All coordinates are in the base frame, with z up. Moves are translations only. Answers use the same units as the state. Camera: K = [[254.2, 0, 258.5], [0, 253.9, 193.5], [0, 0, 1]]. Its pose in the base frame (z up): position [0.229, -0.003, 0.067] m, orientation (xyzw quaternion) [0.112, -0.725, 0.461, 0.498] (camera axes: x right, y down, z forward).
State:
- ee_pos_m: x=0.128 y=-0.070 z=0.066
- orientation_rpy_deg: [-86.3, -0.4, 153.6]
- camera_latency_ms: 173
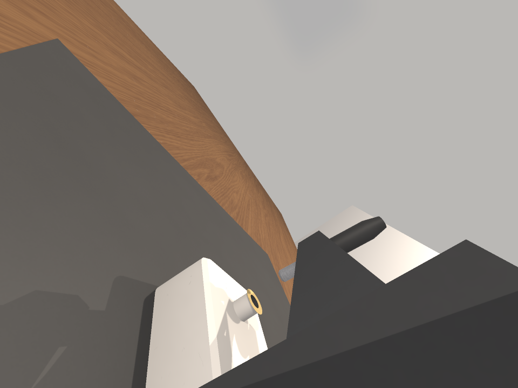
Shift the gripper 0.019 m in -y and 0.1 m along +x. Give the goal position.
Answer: x=0.228 y=-0.089 z=0.066
